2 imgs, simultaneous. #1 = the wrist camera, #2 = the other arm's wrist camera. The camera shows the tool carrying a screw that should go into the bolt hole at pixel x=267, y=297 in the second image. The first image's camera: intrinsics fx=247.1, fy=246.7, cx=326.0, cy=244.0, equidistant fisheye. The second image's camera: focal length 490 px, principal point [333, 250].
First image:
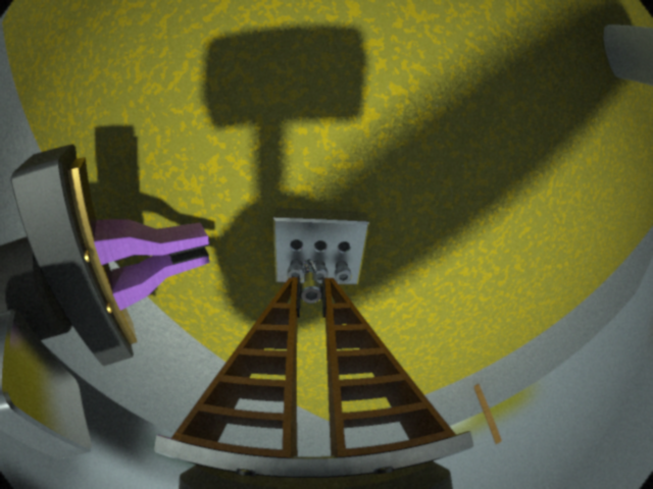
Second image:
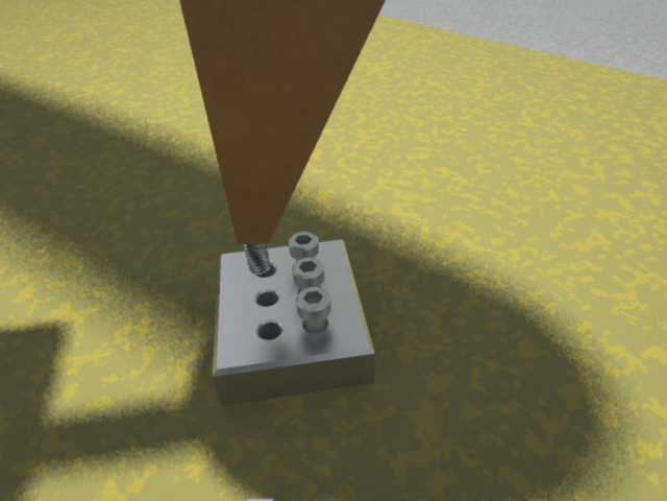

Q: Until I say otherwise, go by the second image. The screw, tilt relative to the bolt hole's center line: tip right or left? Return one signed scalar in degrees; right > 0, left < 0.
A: +1
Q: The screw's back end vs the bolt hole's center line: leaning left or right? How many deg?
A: left, 1 degree
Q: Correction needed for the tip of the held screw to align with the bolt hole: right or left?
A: right
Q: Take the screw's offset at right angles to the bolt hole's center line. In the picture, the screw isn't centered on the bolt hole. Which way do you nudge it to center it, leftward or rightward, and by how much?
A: Rightward, 0.7 mm
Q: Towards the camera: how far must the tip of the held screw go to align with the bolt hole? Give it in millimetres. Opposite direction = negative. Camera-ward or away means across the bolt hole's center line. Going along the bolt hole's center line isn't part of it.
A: -5.6
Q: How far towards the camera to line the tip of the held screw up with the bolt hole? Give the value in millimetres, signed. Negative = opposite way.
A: -5.6
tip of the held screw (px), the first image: [309, 263]
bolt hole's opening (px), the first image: [320, 246]
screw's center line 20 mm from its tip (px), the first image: [311, 290]
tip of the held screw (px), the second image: [259, 267]
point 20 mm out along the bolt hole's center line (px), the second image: [258, 244]
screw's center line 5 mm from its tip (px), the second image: [256, 253]
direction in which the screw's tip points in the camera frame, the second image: [0.06, 0.79, 0.60]
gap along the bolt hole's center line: 16.5 mm
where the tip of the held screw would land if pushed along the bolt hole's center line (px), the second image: [267, 311]
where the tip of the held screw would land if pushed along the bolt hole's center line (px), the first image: [310, 245]
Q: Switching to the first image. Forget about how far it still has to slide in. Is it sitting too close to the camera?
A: Yes
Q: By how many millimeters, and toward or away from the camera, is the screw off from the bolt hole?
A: 0.7 mm toward the camera.
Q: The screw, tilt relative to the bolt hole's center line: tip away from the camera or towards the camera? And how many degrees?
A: away, 1 degree
